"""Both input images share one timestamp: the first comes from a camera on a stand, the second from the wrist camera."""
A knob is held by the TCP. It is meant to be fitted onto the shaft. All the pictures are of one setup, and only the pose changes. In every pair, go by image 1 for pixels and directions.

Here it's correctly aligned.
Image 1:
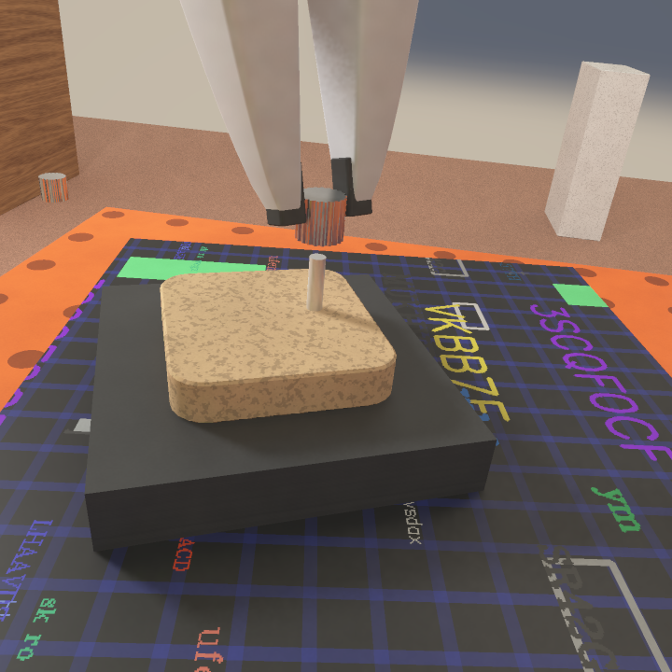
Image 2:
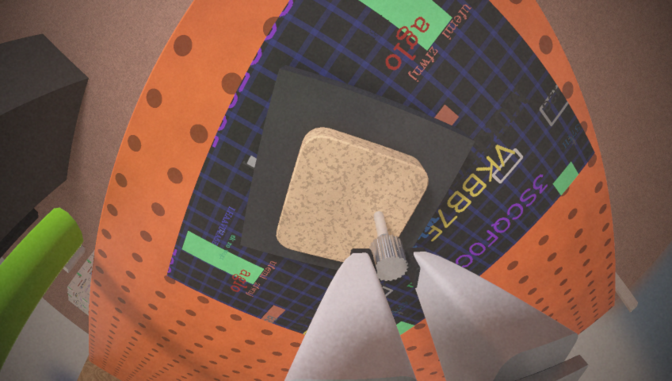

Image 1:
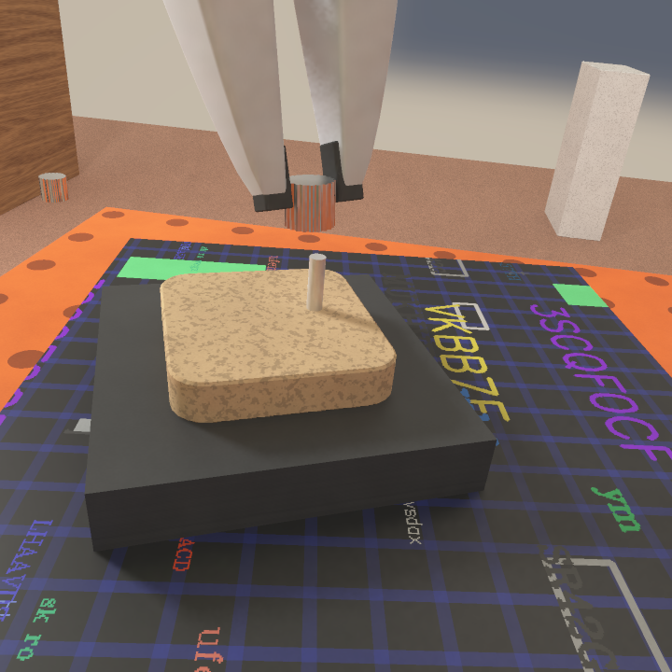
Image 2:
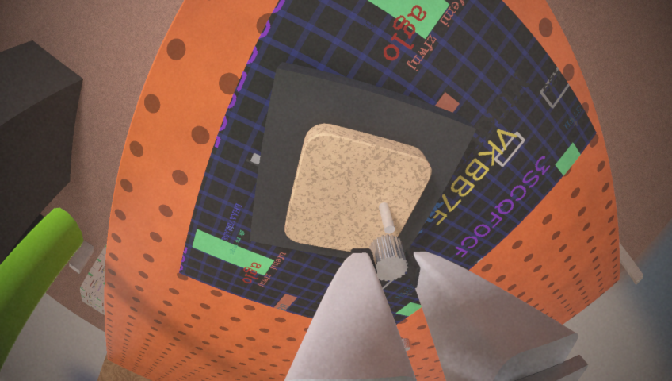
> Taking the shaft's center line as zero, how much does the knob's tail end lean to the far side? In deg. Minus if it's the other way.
3

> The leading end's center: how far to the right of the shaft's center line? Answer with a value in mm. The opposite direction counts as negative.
-3.6
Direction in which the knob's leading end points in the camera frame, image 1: [-0.02, 0.90, 0.44]

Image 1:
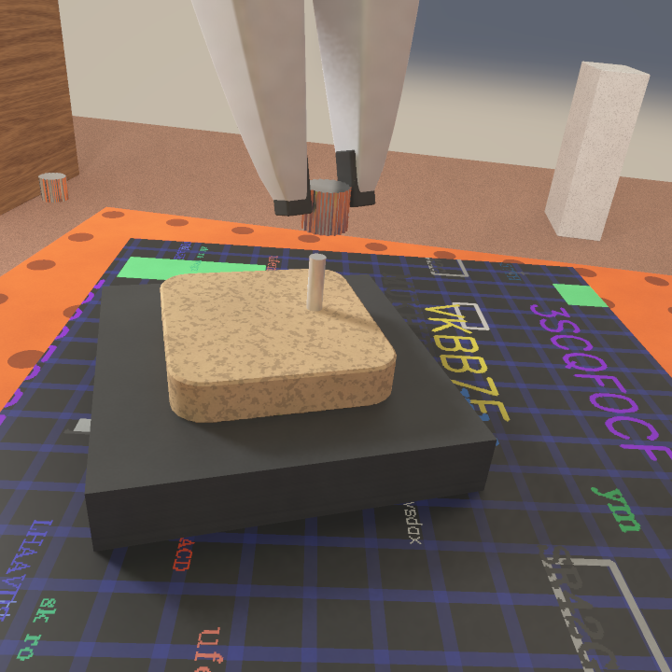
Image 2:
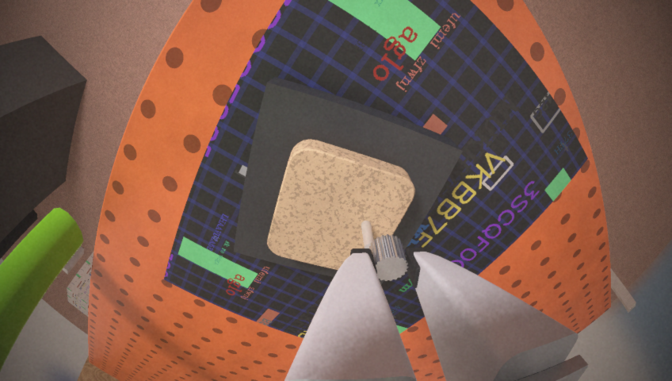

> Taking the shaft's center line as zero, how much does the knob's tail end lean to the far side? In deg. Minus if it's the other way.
0

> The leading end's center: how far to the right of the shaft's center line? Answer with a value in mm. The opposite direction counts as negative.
1.7
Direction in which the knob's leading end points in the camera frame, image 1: [-0.08, 0.87, 0.49]
